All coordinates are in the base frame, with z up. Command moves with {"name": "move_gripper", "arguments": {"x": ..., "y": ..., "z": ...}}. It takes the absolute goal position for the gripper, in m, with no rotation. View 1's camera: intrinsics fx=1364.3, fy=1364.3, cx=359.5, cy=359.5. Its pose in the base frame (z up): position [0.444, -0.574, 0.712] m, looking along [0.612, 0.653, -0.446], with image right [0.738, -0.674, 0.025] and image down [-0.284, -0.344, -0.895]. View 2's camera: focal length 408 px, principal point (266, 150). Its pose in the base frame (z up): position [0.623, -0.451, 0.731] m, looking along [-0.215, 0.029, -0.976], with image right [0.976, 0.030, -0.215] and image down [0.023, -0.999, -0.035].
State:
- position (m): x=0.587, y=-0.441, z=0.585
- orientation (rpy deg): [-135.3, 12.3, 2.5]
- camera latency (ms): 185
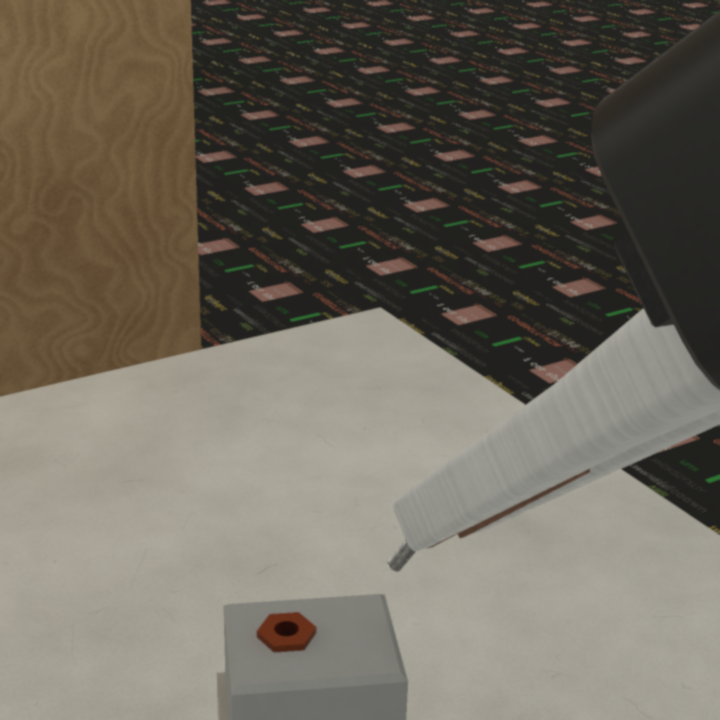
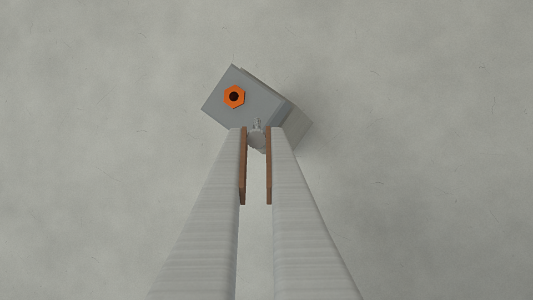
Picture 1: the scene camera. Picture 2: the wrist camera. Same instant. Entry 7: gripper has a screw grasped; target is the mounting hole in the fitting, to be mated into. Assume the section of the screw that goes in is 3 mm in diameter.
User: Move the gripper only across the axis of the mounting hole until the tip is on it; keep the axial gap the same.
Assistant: {"name": "move_gripper", "arguments": {"x": 0.573, "y": -0.429, "z": 0.585}}
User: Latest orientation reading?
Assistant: [-135.3, 12.3, 2.5]
